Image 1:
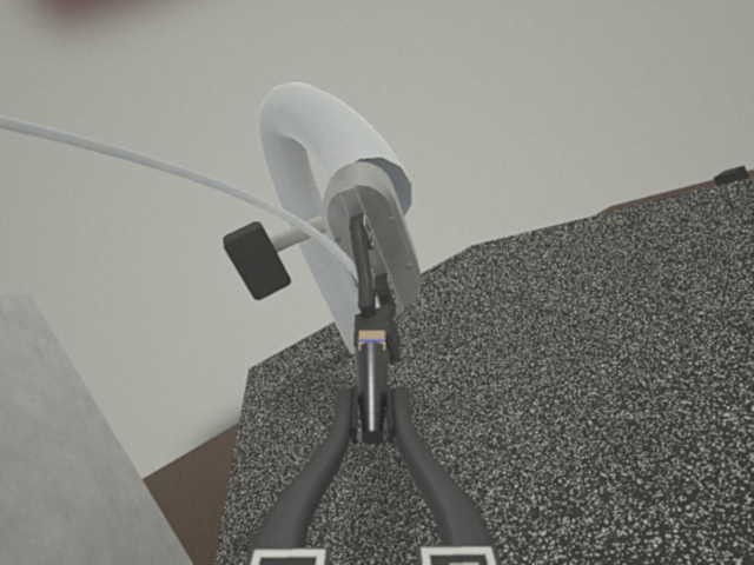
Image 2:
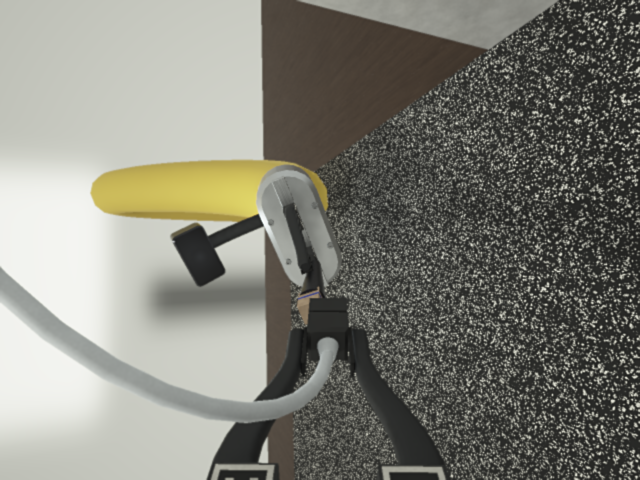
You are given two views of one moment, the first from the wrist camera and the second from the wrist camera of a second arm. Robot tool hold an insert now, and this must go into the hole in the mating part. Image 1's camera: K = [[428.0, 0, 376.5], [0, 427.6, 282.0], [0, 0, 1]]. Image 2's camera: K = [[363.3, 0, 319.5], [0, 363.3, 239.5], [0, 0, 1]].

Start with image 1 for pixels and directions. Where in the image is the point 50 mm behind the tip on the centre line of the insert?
(372, 436)
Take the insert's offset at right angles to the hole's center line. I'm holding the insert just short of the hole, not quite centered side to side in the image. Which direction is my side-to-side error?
Leftward.
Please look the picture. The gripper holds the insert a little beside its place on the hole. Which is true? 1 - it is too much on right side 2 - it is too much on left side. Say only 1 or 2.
2
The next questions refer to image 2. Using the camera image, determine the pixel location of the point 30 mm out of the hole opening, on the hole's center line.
(327, 281)
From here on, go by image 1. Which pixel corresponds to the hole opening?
(377, 353)
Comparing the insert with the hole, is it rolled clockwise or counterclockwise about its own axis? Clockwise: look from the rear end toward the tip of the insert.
Clockwise
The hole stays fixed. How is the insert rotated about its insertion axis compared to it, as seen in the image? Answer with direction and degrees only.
clockwise 20 degrees
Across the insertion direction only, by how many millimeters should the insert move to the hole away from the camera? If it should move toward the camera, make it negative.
+7.0 mm
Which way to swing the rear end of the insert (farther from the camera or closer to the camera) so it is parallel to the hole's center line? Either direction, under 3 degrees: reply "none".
none
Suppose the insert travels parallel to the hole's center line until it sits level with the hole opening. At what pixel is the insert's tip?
(371, 340)
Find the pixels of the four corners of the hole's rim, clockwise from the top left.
(359, 346), (386, 338), (395, 359), (369, 367)
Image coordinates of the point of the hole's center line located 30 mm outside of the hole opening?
(378, 405)
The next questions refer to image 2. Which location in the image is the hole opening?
(327, 312)
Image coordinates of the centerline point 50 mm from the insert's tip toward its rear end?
(315, 265)
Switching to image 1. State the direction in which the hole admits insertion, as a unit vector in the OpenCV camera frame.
[-0.01, -0.49, 0.87]
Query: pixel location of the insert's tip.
(371, 340)
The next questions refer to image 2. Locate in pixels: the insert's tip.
(311, 312)
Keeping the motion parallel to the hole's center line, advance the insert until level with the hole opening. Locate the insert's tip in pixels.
(311, 313)
